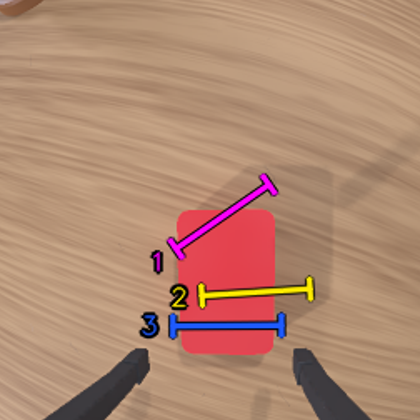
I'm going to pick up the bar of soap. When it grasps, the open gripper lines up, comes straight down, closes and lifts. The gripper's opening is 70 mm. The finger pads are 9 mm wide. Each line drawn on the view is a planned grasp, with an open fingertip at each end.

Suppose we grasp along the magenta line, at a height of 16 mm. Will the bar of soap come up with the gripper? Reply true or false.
false
